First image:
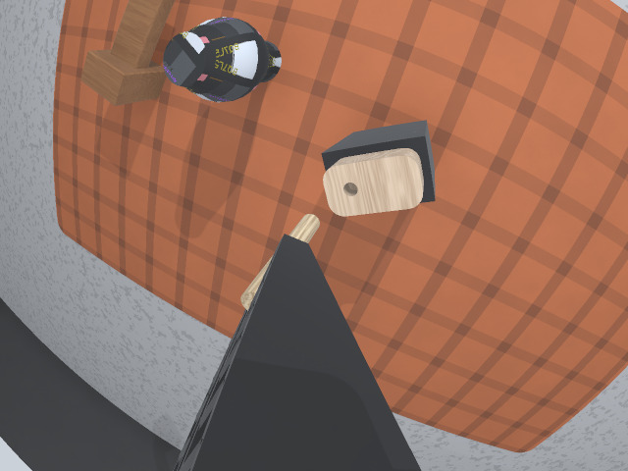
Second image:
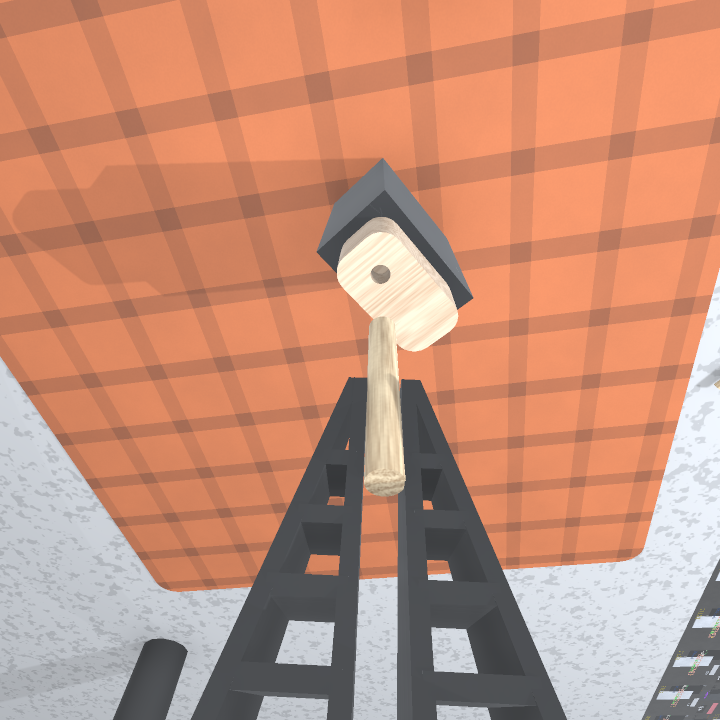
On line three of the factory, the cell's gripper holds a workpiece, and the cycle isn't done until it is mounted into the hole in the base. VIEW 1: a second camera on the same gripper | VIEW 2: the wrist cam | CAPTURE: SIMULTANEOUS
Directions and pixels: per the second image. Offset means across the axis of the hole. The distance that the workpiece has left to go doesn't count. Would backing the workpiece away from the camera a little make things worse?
No
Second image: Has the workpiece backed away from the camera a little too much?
No
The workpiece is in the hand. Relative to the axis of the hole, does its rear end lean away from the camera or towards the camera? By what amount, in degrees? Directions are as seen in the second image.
2° away
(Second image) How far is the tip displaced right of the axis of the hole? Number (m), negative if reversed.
0.0003
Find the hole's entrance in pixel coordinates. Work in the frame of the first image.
(350, 189)
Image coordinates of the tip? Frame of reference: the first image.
(310, 222)
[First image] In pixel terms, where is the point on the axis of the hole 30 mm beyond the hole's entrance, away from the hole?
(332, 213)
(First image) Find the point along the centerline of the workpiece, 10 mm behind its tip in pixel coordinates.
(301, 235)
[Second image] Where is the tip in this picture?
(382, 328)
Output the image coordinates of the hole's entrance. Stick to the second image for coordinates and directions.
(380, 274)
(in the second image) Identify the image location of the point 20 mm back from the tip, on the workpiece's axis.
(383, 379)
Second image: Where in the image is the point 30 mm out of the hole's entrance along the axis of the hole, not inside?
(380, 315)
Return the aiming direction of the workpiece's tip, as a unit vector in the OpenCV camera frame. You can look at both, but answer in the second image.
[0.02, -0.56, 0.83]
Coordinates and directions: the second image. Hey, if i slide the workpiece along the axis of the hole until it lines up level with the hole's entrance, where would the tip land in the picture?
(381, 262)
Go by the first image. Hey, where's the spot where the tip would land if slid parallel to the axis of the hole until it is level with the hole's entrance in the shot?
(343, 184)
